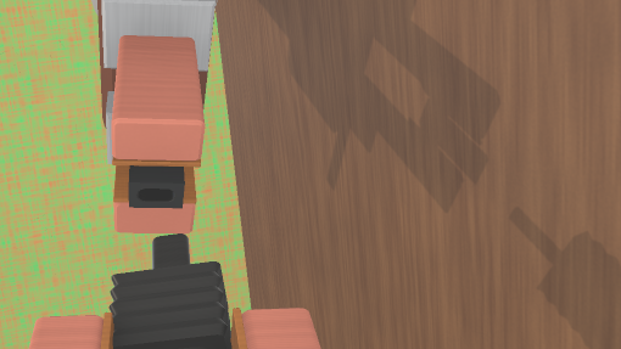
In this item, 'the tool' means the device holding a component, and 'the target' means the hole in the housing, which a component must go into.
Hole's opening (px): (156, 195)
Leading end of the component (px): (170, 239)
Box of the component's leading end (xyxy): [153, 233, 187, 245]
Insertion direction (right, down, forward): [-0.03, -0.66, 0.75]
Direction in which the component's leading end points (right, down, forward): [-0.03, -0.66, 0.75]
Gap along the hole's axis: 13 mm
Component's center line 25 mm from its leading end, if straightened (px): (173, 335)
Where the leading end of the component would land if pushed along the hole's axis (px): (169, 201)
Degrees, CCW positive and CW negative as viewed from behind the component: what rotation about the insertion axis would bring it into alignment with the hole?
-13.1°
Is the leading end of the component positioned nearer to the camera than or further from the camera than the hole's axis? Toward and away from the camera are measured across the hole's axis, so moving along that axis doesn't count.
Further
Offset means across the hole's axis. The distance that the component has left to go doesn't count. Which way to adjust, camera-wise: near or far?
Near.
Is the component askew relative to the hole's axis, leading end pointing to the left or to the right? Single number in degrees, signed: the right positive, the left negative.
0.0
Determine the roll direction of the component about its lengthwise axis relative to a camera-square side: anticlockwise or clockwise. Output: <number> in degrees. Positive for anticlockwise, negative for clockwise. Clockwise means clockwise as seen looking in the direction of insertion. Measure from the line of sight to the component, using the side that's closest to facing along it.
+8.9
